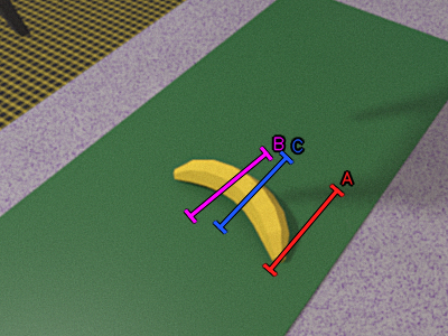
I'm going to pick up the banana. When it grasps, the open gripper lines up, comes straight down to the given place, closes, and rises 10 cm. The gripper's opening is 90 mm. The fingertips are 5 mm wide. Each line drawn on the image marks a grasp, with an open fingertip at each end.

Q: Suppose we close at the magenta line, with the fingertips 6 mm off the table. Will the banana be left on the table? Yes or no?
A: No
